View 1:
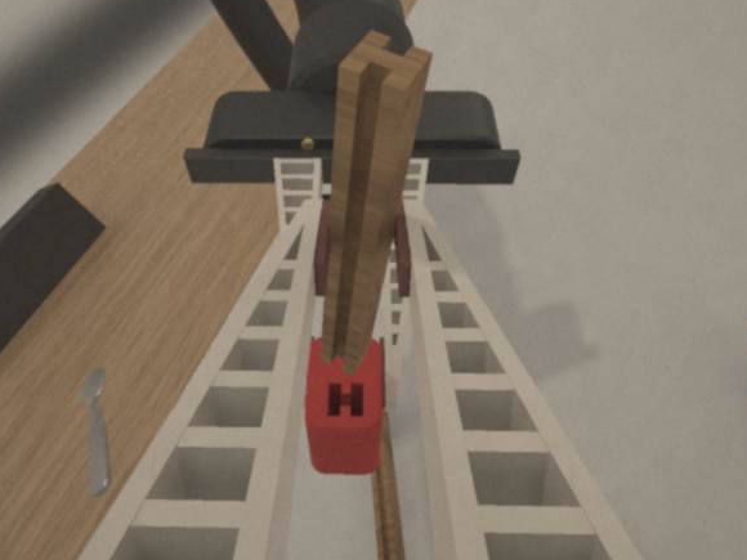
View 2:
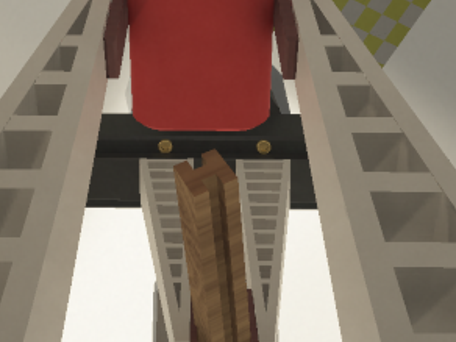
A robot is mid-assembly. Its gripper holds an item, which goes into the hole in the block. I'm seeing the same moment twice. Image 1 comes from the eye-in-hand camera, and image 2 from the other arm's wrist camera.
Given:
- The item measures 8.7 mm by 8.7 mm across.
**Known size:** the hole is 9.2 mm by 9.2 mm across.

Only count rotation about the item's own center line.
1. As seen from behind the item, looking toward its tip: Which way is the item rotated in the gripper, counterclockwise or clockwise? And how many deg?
Clockwise, 27°
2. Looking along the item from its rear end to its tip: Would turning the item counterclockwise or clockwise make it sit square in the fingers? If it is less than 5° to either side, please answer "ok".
Counterclockwise
